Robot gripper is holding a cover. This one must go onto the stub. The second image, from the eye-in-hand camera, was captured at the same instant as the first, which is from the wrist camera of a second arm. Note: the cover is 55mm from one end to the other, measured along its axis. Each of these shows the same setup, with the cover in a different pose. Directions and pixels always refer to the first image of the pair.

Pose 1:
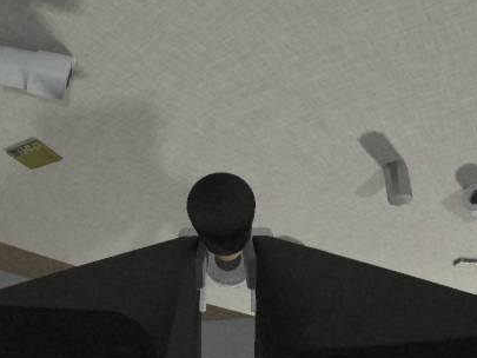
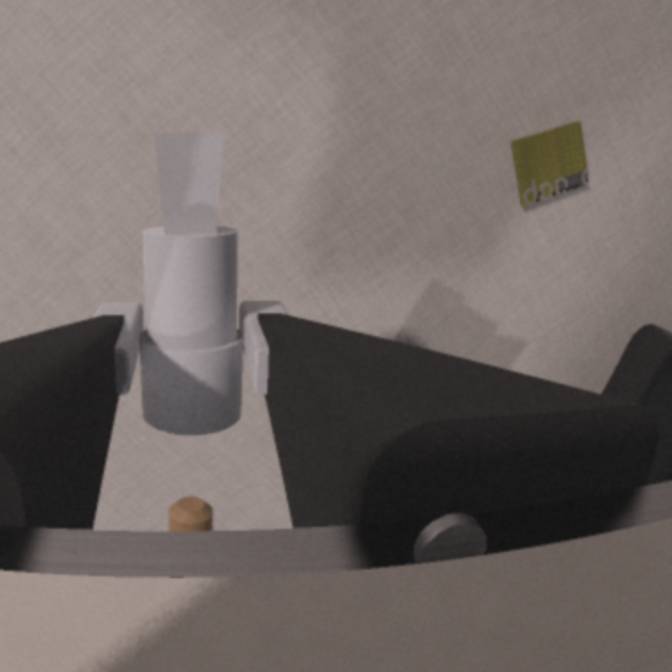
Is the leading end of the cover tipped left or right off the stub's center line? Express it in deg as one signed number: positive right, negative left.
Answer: 0

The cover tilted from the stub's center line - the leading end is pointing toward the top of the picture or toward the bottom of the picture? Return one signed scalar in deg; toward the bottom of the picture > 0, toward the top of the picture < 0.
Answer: 0

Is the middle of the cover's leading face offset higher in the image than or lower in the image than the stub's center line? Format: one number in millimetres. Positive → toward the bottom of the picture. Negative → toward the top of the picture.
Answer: 0
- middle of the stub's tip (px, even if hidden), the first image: (227, 247)

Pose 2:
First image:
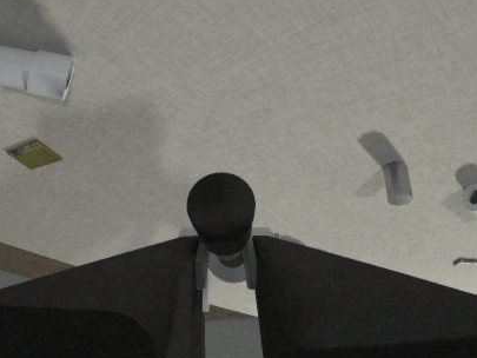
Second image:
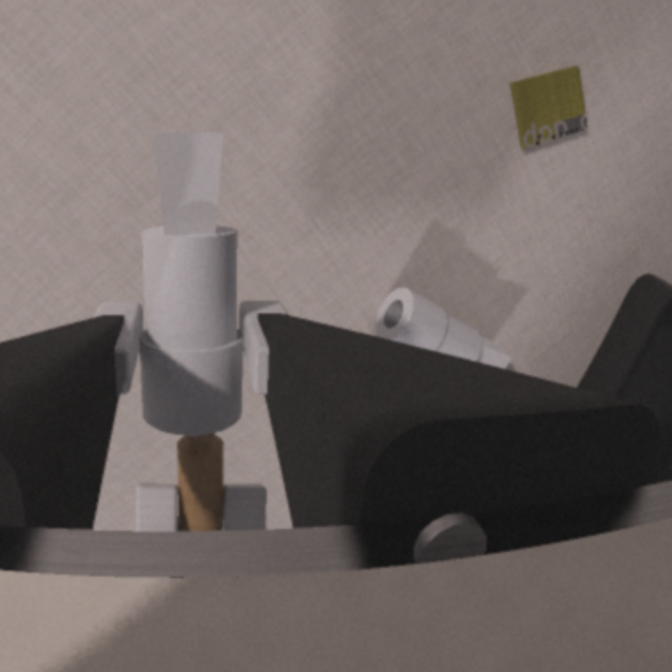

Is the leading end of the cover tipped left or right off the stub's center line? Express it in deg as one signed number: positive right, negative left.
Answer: 0

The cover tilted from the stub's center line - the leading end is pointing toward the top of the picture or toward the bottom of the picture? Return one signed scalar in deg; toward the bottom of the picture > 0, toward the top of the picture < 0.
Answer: 3

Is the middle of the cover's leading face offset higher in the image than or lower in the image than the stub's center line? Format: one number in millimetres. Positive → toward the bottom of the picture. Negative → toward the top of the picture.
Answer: 1
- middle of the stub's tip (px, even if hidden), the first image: (227, 247)

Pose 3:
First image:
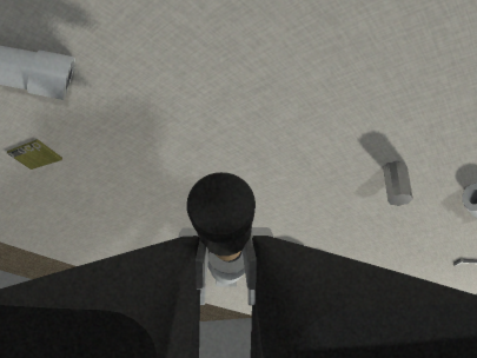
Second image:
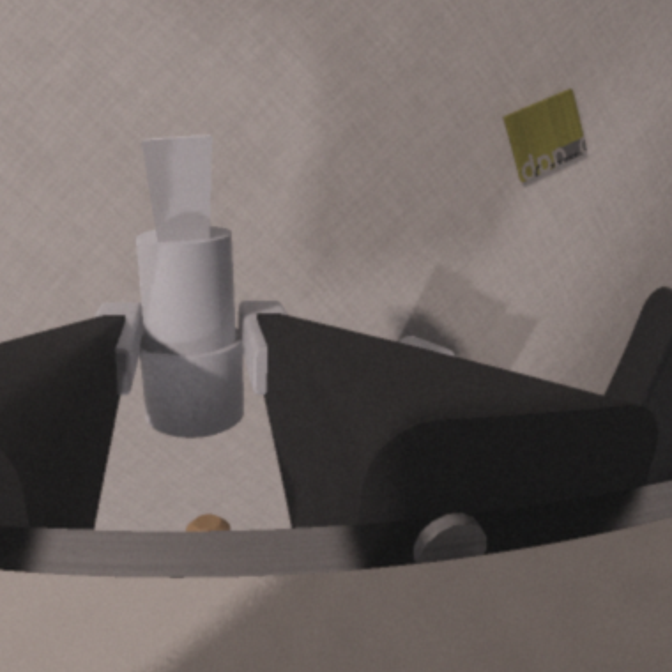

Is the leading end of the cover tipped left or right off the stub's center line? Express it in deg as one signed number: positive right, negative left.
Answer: 3

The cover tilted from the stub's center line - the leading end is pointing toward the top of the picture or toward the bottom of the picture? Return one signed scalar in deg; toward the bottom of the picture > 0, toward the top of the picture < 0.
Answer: -3

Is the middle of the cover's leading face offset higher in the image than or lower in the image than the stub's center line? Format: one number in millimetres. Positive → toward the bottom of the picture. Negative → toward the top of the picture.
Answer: -4
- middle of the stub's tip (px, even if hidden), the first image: (227, 247)

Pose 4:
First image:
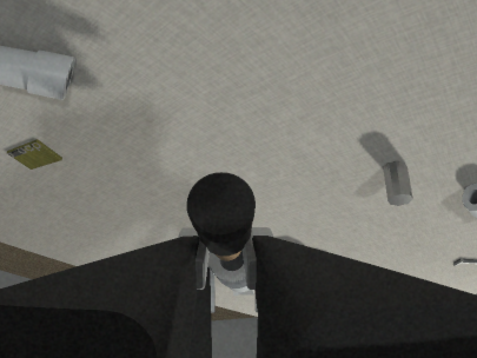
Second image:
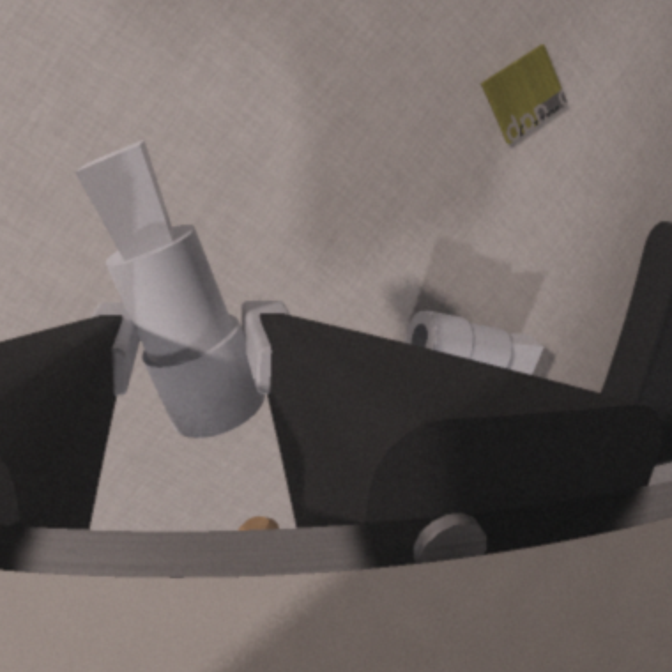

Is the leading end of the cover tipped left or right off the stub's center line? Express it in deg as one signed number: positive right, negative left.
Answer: -6

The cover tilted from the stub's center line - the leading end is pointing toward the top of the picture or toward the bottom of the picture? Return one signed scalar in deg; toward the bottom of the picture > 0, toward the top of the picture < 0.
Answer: -4

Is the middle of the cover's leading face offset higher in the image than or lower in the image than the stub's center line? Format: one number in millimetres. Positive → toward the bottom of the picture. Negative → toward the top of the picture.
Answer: -1
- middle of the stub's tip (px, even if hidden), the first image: (227, 247)

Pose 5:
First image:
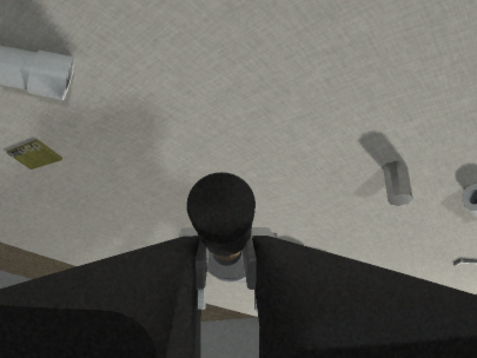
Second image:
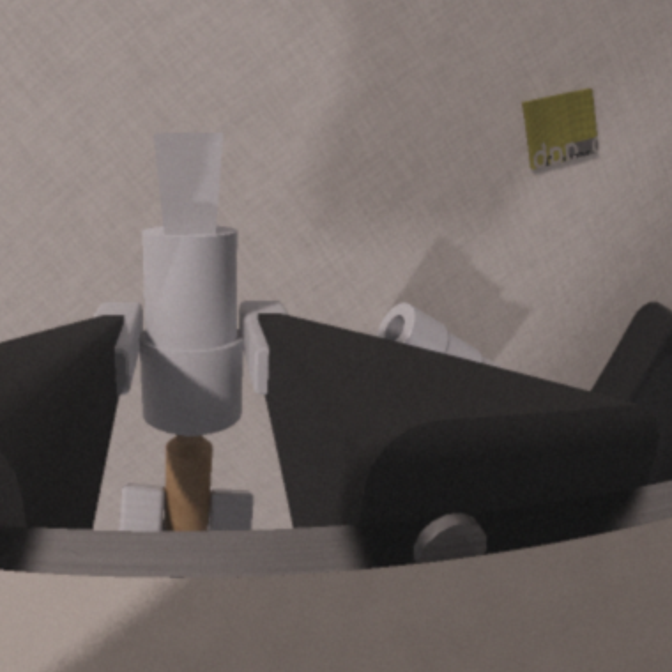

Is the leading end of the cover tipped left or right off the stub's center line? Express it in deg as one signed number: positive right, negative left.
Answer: -2

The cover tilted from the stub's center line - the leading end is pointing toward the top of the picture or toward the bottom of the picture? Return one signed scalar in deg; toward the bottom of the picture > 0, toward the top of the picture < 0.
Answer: 2

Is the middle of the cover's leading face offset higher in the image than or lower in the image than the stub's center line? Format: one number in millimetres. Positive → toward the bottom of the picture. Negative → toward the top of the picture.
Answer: 0
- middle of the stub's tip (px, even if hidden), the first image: (227, 247)
